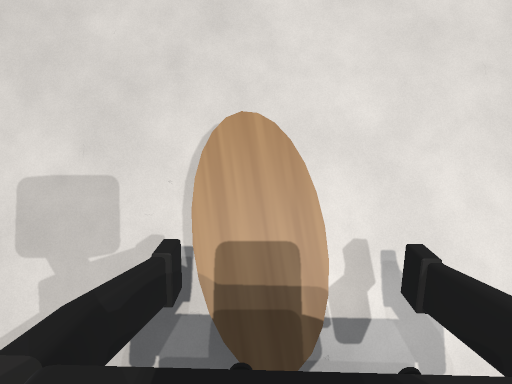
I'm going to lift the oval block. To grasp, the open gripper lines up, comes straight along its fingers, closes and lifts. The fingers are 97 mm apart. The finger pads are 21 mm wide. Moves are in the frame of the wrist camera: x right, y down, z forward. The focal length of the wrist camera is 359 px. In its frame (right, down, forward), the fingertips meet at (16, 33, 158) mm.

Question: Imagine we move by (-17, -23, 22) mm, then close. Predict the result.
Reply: It's held firmly, and lifts cleanly.

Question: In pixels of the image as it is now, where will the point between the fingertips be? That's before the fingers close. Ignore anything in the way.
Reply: (252, 212)

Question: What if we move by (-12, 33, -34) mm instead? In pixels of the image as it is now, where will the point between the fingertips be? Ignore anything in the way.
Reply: (267, 383)

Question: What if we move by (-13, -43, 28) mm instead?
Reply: (261, 171)

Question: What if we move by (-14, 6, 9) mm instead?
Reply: (259, 275)

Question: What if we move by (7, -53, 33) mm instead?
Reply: (298, 153)

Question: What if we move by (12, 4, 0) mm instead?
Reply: (318, 275)
